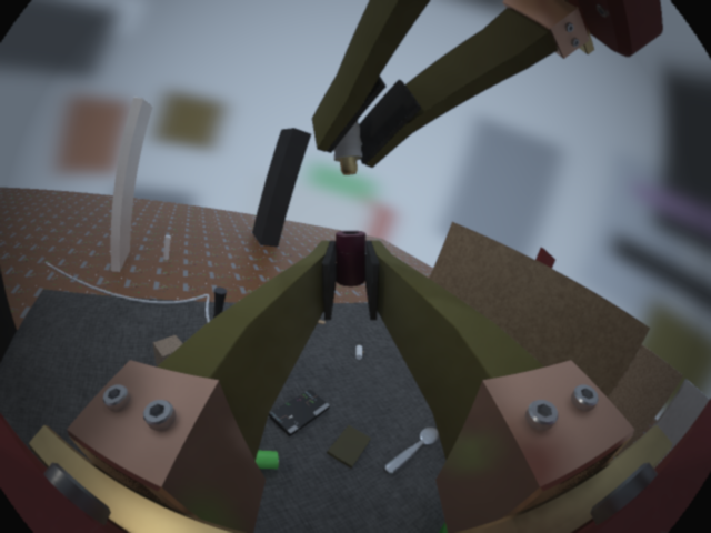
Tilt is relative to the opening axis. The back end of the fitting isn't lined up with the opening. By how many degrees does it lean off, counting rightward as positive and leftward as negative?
-4.9°
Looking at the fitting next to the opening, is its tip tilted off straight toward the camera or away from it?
Its tip is tilted off toward the camera.
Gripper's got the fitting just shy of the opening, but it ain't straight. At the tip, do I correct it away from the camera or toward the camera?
Away
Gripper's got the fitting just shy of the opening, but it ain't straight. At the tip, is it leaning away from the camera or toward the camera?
Toward
